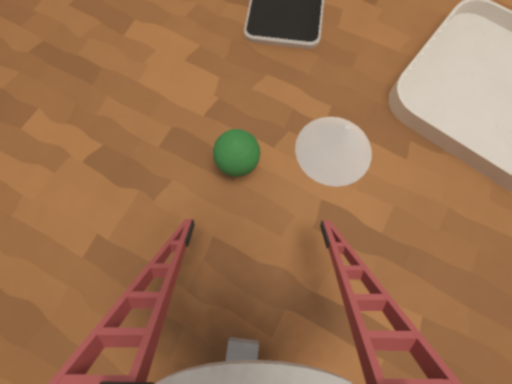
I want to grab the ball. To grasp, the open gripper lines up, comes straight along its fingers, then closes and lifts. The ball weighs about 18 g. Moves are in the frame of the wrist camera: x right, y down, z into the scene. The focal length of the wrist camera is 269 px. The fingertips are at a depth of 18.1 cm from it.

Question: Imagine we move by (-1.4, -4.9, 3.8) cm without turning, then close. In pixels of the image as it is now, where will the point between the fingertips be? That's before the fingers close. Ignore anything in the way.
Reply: (240, 157)

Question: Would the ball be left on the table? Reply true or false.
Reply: false

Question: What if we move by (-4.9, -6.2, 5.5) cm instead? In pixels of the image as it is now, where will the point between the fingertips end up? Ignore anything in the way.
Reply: (201, 145)

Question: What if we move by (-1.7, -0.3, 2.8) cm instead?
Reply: (235, 214)
